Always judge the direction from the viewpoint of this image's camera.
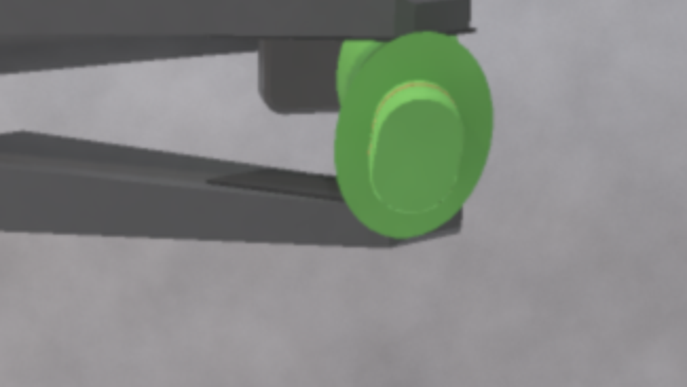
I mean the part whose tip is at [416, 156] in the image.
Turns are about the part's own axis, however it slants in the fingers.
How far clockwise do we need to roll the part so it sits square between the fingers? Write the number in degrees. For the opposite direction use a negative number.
-7.9
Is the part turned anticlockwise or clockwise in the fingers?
clockwise
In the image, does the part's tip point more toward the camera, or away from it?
toward
